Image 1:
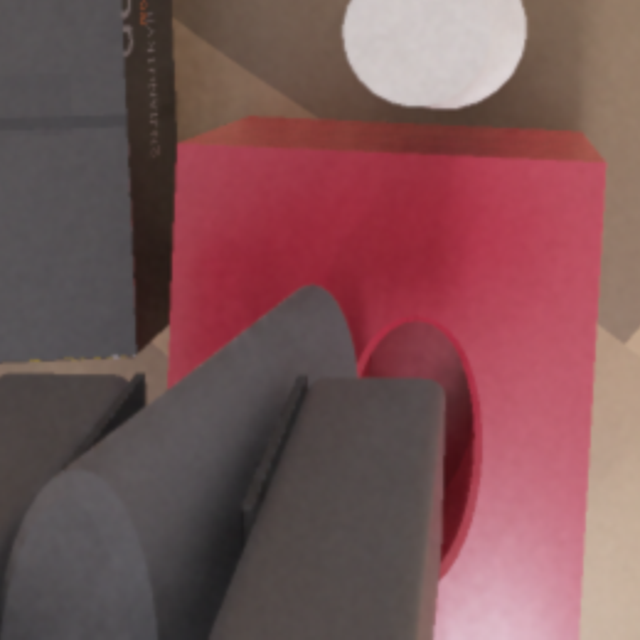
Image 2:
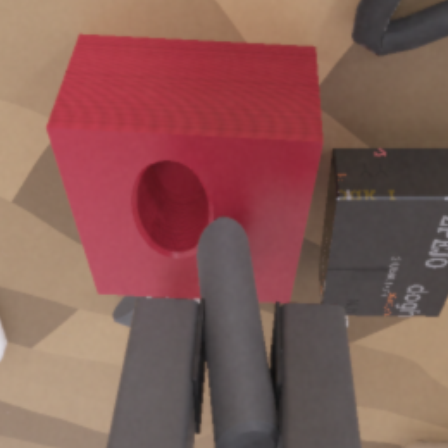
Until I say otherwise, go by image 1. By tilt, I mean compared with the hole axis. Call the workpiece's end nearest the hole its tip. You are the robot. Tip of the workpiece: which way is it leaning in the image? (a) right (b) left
a

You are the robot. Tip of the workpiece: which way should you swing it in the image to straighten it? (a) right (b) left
b

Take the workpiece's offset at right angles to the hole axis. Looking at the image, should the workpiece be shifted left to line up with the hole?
No

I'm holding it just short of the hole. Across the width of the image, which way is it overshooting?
To the left.

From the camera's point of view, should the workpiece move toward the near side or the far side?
Toward the far side.

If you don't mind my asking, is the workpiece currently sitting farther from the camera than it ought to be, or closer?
closer

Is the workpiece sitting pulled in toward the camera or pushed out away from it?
Pulled in toward the camera, 4.8 mm.
